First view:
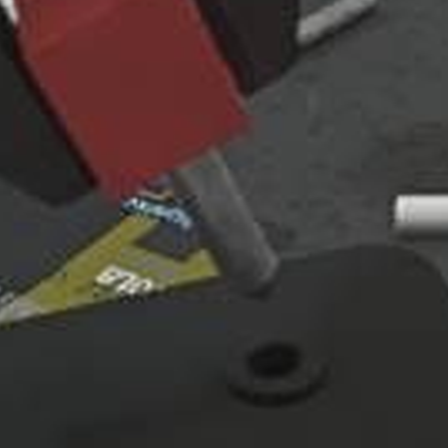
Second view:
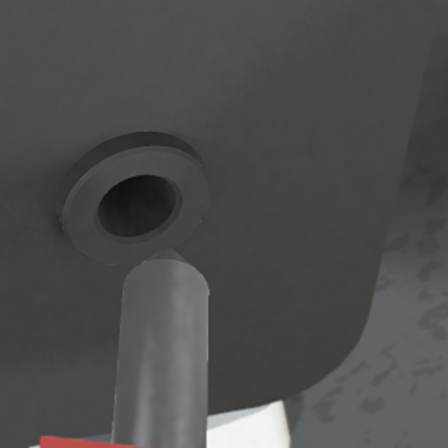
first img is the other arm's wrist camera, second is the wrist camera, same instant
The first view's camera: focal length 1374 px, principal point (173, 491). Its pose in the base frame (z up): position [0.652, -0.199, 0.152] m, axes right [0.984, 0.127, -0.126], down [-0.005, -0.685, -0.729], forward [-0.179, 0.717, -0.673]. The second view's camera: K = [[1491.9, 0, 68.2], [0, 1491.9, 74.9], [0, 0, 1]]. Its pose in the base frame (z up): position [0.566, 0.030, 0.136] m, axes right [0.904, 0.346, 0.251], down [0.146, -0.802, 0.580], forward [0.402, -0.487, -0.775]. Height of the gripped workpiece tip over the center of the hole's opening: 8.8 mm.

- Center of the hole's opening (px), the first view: (274, 358)
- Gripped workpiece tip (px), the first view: (264, 297)
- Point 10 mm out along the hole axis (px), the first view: (268, 299)
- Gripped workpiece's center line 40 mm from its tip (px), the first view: (130, 56)
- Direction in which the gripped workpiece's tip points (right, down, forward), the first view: [0.44, 0.61, 0.67]
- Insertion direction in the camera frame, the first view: [0.13, 0.73, 0.67]
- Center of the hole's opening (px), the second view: (138, 209)
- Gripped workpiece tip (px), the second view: (167, 254)
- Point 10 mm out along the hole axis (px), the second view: (170, 281)
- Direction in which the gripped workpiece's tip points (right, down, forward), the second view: [0.08, -0.60, 0.80]
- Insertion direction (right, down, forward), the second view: [-0.25, -0.58, 0.78]
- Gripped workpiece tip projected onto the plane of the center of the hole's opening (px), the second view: (139, 192)
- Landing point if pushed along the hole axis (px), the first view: (269, 349)
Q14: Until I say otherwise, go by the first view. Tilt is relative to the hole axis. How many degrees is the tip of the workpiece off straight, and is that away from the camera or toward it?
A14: 5°, away from the camera
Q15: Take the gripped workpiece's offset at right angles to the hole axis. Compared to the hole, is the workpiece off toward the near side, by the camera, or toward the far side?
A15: Toward the far side, 2.2 mm.
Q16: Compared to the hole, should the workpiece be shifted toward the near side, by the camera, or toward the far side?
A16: Toward the near side, 2.2 mm.
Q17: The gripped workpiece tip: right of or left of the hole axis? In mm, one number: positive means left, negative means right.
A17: 0.5
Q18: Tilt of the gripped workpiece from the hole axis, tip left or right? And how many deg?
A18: Right, 19°
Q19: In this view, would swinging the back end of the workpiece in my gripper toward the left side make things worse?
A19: Yes
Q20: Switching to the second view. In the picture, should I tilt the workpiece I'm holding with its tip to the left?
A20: Yes
